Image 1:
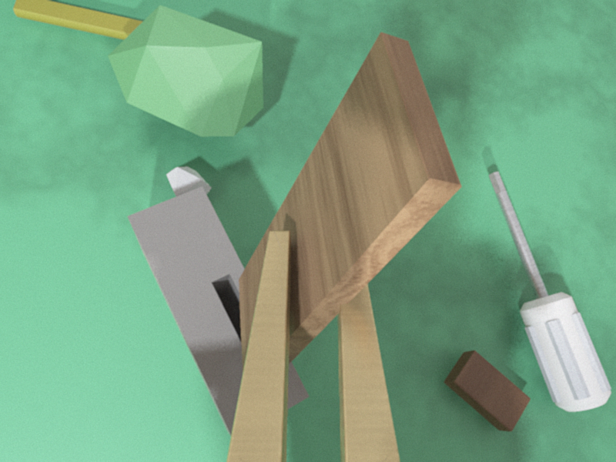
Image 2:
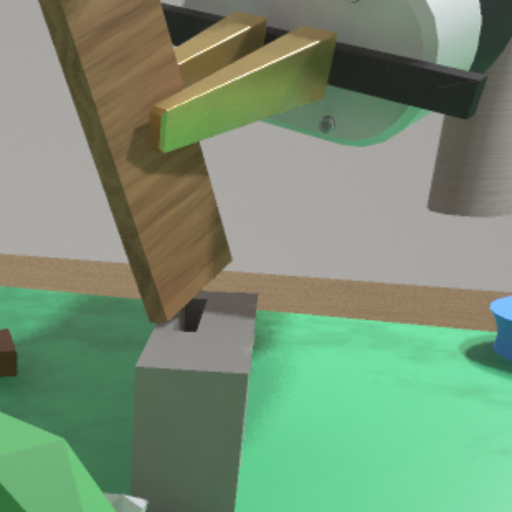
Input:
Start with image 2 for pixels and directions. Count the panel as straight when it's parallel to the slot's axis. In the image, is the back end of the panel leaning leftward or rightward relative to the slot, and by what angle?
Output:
Leftward, 20°
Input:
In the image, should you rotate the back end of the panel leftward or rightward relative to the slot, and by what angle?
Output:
Rightward, 20°
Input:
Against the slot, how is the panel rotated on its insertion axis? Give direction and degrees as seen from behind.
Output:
Clockwise 27°
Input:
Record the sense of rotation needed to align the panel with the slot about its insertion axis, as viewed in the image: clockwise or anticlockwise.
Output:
anticlockwise
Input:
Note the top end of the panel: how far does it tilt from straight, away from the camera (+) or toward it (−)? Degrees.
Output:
-9°
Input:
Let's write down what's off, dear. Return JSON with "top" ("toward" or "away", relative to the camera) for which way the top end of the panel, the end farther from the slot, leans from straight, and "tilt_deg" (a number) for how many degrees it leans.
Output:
{"top": "toward", "tilt_deg": 9}
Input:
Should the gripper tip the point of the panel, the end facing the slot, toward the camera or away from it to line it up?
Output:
Toward the camera
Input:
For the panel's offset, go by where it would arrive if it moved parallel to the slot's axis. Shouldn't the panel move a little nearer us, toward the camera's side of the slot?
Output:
Yes
